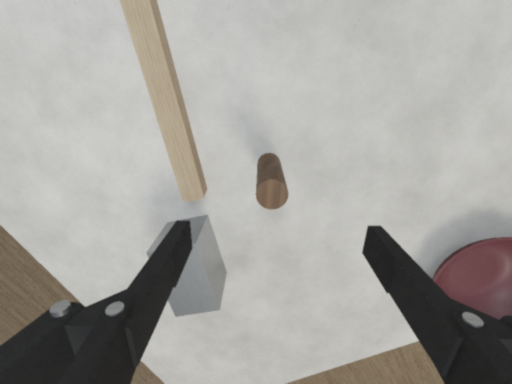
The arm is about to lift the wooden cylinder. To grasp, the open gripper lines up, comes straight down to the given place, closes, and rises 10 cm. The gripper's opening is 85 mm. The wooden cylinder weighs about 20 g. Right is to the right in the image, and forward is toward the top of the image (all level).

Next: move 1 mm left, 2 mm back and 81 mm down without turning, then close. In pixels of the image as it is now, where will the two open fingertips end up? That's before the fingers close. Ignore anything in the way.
(216, 182) and (324, 185)

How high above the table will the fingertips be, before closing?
55 mm

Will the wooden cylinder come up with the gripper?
Yes.
